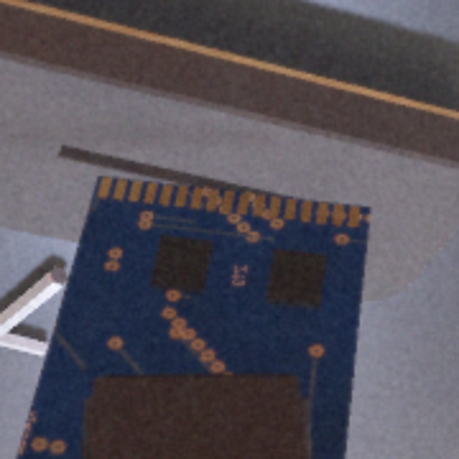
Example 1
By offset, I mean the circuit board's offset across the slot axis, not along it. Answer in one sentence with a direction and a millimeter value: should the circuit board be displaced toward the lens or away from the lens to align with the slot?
It should be displaced 7.3 mm away from the lens.

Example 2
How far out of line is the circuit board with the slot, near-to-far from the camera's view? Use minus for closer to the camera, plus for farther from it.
-7.3 mm

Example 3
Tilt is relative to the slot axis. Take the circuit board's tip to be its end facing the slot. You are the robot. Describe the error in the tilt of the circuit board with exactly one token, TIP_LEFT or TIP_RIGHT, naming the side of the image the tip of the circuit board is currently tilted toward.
TIP_RIGHT

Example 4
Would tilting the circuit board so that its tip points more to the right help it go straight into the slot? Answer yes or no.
no

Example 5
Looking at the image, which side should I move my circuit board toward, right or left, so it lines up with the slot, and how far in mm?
Left, 6.3 mm

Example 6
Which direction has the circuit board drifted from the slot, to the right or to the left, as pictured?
It has drifted to the right.

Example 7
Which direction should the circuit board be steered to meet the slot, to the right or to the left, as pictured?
It should be steered to the left.

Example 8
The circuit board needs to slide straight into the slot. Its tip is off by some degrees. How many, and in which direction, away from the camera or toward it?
4 degrees, away from the camera.

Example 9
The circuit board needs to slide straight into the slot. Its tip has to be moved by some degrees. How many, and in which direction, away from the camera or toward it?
4 degrees, toward the camera.

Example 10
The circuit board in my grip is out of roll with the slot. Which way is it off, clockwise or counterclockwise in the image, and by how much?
Counterclockwise, by 19°.

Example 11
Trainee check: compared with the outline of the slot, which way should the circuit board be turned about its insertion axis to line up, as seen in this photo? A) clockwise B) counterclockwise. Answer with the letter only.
A

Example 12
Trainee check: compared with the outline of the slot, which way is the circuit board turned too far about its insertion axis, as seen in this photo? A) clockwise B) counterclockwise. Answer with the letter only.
B
